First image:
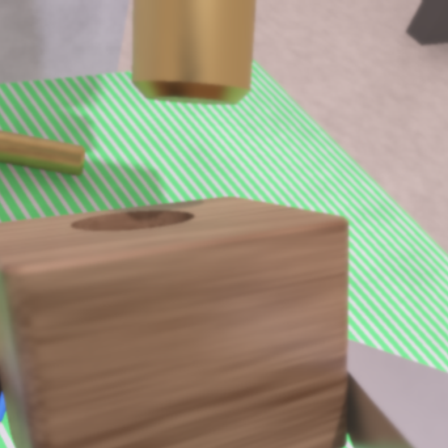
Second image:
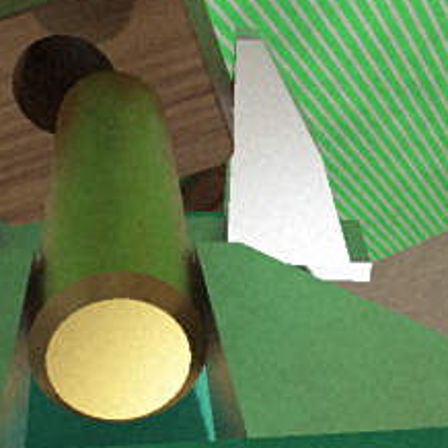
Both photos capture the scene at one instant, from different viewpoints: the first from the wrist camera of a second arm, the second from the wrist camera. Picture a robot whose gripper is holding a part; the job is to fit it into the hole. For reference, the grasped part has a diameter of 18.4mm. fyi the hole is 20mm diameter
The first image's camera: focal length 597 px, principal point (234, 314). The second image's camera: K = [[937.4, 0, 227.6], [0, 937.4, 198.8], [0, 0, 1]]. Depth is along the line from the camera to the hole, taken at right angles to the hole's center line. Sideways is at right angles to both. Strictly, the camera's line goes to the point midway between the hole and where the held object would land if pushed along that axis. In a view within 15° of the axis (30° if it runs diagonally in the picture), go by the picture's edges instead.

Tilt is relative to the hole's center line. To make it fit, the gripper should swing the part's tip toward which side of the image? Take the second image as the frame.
Right
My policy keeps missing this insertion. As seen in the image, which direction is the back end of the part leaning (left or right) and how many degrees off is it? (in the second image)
Right, 6 degrees
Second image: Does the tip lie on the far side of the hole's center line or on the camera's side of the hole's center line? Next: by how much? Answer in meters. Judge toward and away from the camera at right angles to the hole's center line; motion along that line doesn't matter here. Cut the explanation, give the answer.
Camera's side, 0.0044 m
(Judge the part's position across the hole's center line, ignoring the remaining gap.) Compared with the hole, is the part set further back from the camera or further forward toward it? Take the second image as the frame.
Further forward
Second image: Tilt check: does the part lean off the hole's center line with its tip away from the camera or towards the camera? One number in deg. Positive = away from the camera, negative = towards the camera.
3
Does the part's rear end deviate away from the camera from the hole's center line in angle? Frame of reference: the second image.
No
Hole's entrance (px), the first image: (133, 219)
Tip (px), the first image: (191, 101)
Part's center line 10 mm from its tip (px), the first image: (193, 31)
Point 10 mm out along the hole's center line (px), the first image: (126, 156)
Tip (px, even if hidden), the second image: (112, 119)
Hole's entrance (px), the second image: (65, 86)
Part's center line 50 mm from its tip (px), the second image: (116, 256)
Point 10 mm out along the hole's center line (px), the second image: (56, 104)
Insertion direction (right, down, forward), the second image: [-0.01, -0.43, 0.90]
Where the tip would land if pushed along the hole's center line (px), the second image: (122, 86)
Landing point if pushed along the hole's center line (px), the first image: (199, 214)
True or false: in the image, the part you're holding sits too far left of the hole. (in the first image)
False
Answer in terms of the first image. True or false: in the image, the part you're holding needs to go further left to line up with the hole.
True
